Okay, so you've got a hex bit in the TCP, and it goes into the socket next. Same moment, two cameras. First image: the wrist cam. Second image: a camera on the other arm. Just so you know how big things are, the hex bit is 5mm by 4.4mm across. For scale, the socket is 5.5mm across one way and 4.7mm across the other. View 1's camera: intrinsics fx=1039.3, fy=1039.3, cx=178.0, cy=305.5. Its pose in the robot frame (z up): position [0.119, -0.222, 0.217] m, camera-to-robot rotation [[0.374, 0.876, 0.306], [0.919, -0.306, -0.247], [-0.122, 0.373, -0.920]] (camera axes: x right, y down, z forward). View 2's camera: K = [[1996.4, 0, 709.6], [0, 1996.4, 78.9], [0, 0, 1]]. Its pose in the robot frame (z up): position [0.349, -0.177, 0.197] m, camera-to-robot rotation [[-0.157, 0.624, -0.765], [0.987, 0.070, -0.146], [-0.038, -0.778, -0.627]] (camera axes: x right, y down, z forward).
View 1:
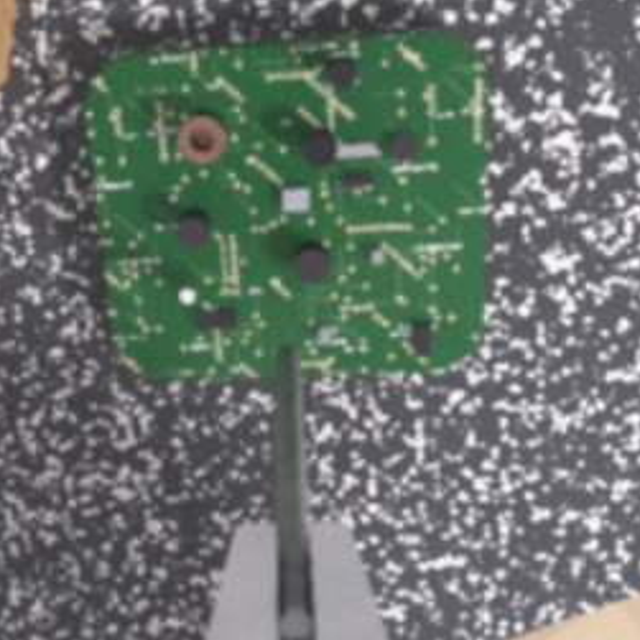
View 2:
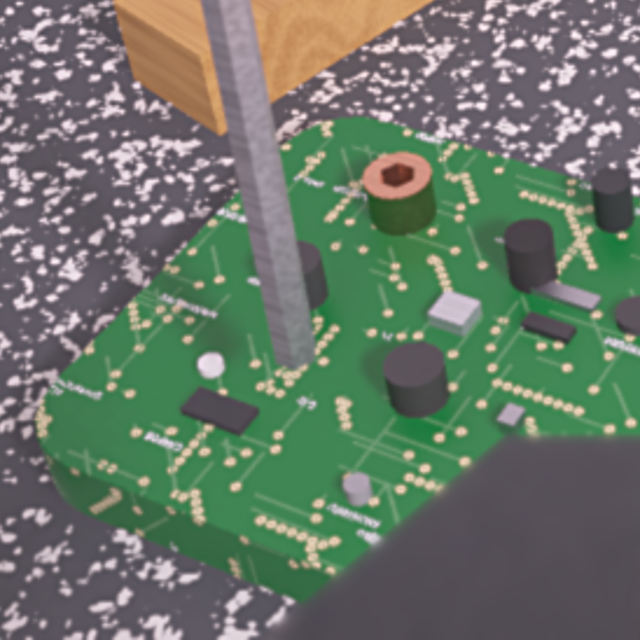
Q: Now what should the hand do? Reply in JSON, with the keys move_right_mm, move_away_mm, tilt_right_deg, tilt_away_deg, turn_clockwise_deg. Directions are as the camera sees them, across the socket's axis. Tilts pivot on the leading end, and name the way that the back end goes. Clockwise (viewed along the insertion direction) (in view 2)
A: {"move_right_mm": 16.7, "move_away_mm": 41.0, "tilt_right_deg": -2, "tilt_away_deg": 2, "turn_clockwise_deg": 0}
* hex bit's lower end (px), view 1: [287, 354]
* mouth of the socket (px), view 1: [201, 140]
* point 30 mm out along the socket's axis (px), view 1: [184, 180]
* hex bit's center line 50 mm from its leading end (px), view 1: [291, 488]
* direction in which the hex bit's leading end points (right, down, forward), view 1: [0.08, -0.37, 0.92]
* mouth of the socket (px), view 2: [397, 175]
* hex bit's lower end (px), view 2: [296, 356]
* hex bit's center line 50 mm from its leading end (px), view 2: [229, 18]
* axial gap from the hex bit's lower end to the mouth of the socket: 11 mm
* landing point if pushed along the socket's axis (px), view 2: [312, 420]
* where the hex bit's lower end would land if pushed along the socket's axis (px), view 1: [288, 332]
